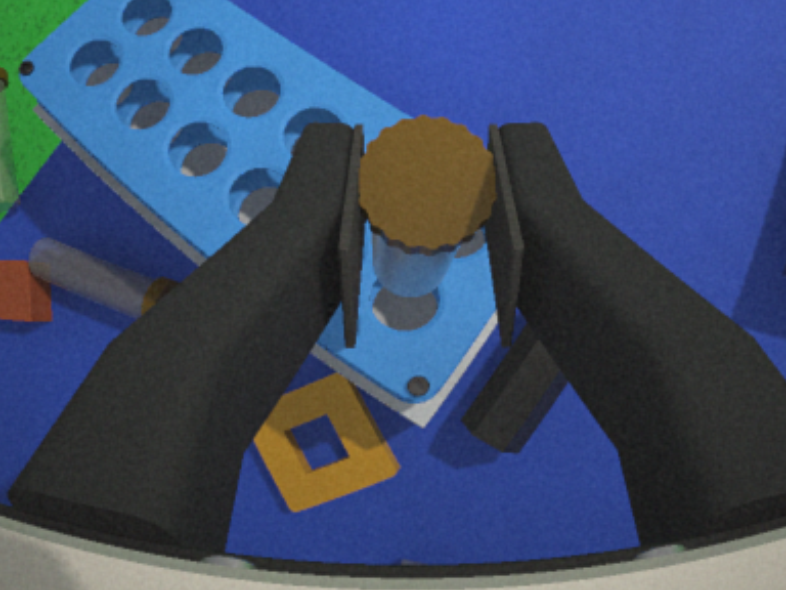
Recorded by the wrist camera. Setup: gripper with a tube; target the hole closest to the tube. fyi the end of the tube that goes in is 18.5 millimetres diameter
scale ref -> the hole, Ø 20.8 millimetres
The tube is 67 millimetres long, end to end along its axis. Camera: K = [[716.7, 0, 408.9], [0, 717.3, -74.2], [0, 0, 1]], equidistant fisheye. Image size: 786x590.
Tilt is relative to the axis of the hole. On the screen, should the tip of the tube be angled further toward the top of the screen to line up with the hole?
No

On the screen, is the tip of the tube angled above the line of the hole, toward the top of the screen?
Yes

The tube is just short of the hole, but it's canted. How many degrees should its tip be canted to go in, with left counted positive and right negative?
-2.1°

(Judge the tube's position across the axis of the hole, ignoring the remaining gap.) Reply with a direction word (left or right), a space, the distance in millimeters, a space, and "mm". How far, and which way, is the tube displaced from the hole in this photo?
right 1.4 mm
